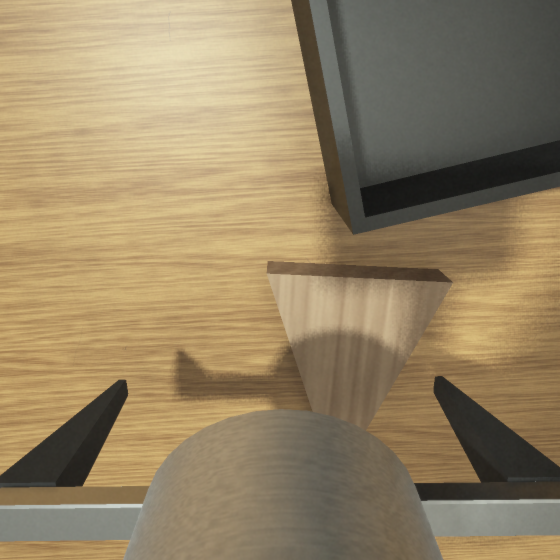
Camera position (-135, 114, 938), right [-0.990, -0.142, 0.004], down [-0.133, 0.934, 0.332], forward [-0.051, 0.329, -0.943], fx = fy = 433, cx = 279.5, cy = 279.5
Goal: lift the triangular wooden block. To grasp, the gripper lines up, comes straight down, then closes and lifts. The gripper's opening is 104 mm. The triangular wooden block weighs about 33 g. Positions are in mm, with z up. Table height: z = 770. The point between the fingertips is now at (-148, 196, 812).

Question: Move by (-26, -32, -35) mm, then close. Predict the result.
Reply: It's held firmly, and lifts cleanly.

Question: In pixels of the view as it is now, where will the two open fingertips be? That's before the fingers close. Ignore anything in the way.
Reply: (225, 274) and (489, 271)

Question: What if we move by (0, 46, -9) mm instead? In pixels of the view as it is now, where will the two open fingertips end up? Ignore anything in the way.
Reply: (131, 473) and (396, 470)

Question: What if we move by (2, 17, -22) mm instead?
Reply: (139, 391) and (399, 388)
